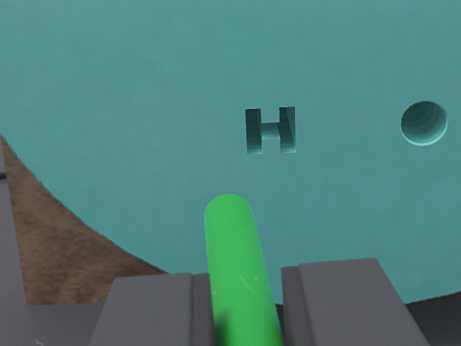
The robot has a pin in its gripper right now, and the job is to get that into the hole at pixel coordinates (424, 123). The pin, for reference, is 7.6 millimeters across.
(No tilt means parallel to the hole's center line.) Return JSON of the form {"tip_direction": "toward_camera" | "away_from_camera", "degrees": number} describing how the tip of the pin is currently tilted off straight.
{"tip_direction": "away_from_camera", "degrees": 2}

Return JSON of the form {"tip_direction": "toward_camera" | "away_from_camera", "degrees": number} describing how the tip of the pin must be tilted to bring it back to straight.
{"tip_direction": "toward_camera", "degrees": 2}

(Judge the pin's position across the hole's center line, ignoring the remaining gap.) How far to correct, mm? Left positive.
-35 mm

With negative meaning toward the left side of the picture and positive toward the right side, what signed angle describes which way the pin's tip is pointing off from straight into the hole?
-4°

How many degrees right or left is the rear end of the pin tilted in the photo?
4° right.

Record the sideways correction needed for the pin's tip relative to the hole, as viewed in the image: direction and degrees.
Right, 4°
